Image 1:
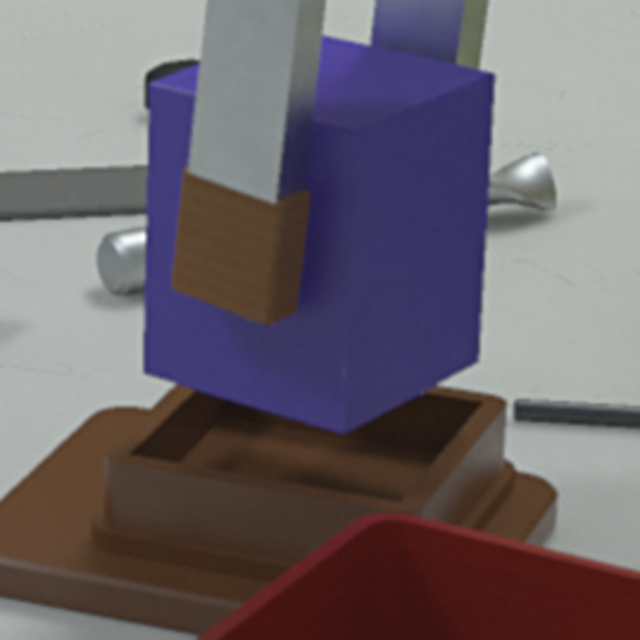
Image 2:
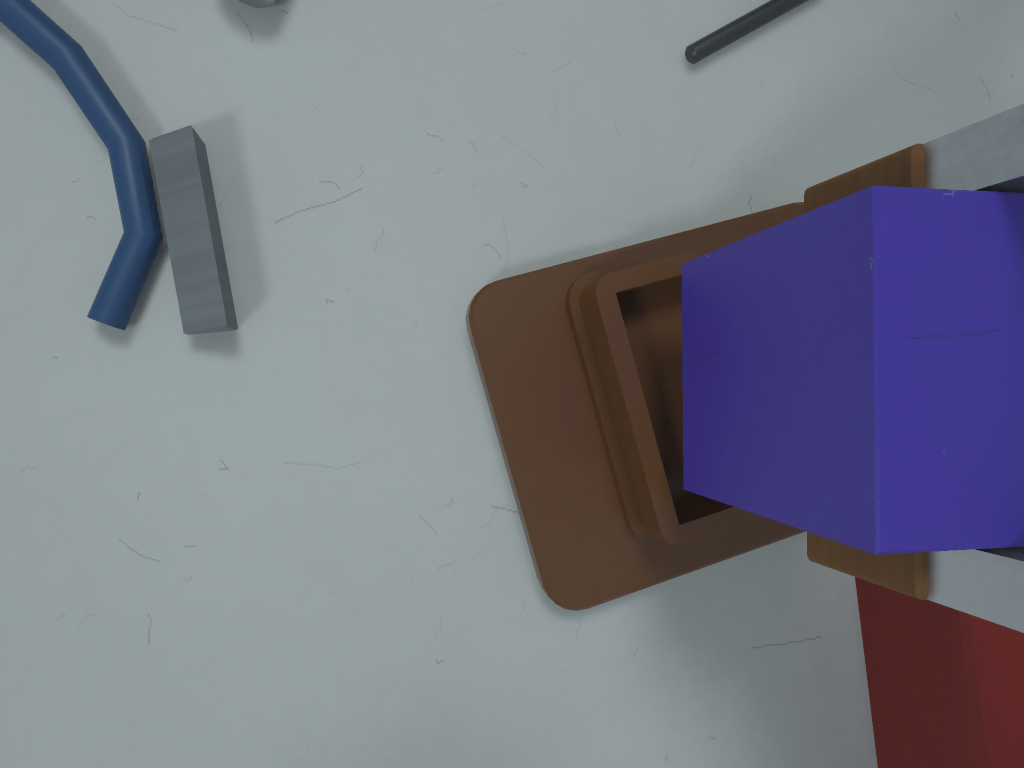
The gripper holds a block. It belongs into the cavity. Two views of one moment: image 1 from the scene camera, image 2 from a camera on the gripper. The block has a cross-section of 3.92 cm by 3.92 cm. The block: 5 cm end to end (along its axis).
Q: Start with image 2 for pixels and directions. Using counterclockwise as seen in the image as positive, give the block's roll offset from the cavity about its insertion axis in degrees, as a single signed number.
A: -16
